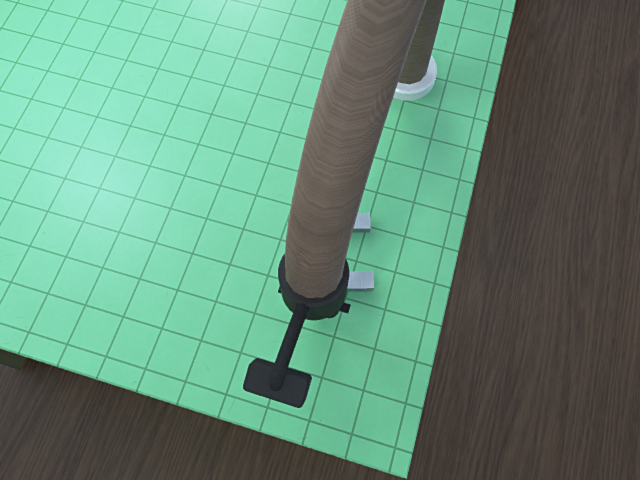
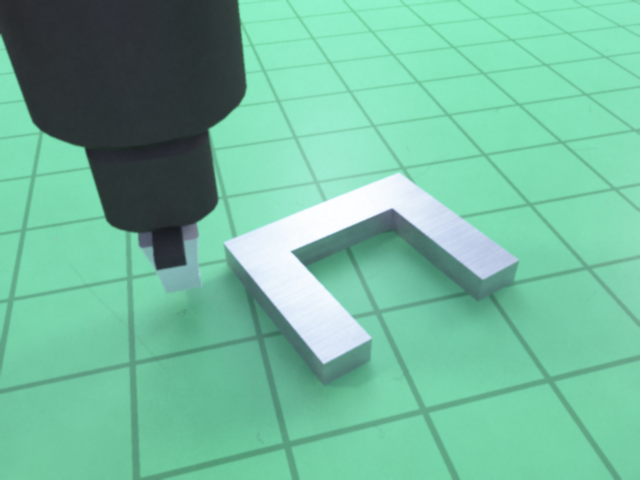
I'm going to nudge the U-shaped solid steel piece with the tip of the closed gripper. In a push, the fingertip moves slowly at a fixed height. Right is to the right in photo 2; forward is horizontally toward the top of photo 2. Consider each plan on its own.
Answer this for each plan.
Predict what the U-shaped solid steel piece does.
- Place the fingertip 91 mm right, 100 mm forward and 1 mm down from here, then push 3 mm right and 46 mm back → It slides, and turns clockwise by about 15° (seen from above).
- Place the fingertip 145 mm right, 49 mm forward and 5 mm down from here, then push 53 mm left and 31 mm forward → It slides, and turns counterclockwise by about 15° (seen from above).
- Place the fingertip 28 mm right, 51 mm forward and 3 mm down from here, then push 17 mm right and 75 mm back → It slides, and turns counterclockwise by about 40° (seen from above).
